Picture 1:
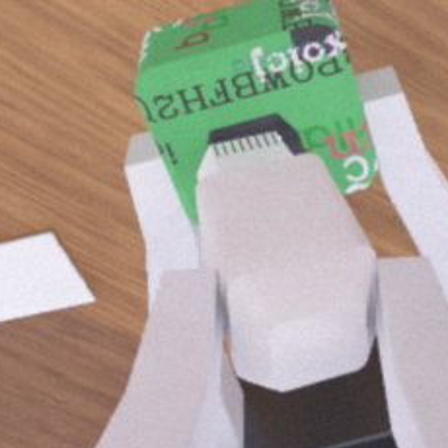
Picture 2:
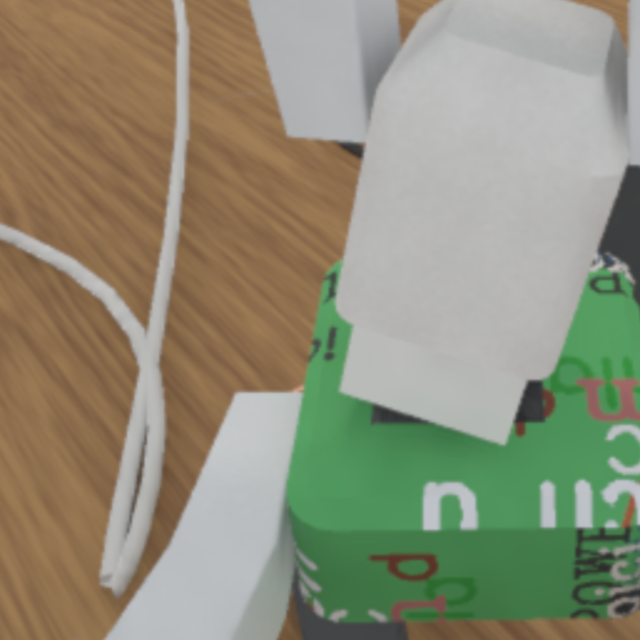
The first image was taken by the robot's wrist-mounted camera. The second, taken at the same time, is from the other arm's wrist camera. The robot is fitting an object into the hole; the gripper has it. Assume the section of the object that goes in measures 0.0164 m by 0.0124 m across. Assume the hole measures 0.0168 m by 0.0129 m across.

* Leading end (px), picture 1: (245, 168)
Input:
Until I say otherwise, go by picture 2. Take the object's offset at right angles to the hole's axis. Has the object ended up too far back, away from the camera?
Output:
No
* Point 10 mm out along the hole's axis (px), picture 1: (256, 189)
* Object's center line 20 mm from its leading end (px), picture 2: (479, 217)
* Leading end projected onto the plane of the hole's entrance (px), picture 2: (438, 384)
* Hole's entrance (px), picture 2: (459, 370)
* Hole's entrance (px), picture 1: (253, 150)
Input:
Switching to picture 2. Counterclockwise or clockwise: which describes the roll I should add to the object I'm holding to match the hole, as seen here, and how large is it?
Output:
Counterclockwise, 13°.
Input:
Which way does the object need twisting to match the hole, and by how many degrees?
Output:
Counterclockwise, 13°
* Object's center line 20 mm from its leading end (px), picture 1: (276, 244)
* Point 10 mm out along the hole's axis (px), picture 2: (458, 298)
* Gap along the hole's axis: 0.0018 m
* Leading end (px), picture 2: (437, 371)
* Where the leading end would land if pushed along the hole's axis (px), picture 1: (244, 161)
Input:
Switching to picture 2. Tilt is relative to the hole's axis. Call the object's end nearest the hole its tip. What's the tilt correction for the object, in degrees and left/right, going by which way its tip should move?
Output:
12° right
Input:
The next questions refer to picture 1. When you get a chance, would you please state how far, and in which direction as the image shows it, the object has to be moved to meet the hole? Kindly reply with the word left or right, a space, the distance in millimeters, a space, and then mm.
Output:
right 1.6 mm
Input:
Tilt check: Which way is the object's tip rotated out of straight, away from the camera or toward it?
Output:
The tip is rotated 3° away from the camera.
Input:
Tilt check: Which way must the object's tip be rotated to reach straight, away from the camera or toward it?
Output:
The tip must be rotated 3° toward the camera.
